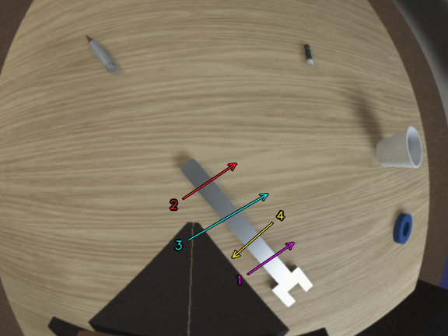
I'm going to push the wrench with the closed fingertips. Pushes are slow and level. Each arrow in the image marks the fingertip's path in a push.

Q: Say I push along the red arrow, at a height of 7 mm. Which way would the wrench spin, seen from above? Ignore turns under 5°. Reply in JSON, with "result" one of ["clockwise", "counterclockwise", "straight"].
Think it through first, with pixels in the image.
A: The push goes from (183, 198) to (235, 163).
In the image, it goes mostly right.
The center of mass is at (257, 247).
The push's line passes above the center of mass.
Pushing right, above the center of mass, turns it clockwise.
Answer: {"result": "clockwise"}
